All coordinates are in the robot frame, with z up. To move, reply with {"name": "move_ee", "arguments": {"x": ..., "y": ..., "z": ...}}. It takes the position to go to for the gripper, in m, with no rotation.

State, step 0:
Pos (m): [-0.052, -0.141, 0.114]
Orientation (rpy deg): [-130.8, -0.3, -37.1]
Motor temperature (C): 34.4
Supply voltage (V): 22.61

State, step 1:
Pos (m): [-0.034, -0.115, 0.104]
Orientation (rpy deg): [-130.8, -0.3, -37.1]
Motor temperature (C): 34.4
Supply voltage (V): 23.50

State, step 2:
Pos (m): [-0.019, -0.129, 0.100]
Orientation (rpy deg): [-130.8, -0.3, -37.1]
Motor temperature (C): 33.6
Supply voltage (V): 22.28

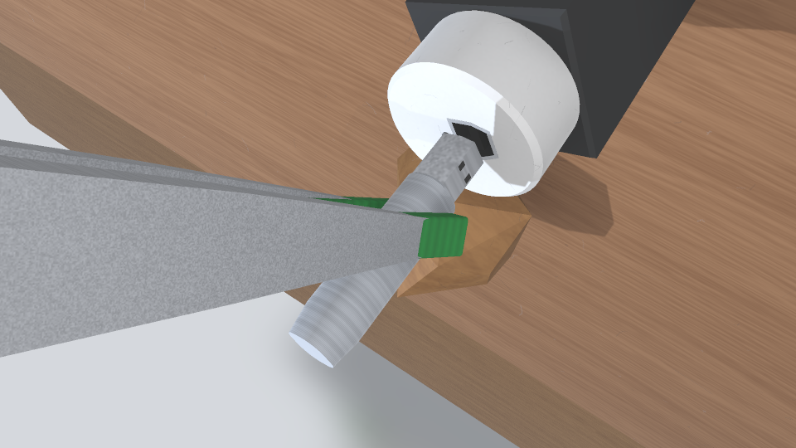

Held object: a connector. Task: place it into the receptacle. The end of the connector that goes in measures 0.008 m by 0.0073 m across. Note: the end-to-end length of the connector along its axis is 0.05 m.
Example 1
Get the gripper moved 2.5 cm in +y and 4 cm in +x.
{"name": "move_ee", "arguments": {"x": 0.021, "y": -0.104, "z": 0.100}}
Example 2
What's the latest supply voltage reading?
22.28 V
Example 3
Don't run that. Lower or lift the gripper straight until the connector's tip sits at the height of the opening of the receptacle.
{"name": "move_ee", "arguments": {"x": -0.019, "y": -0.129, "z": 0.098}}
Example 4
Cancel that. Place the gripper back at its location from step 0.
{"name": "move_ee", "arguments": {"x": -0.052, "y": -0.141, "z": 0.114}}
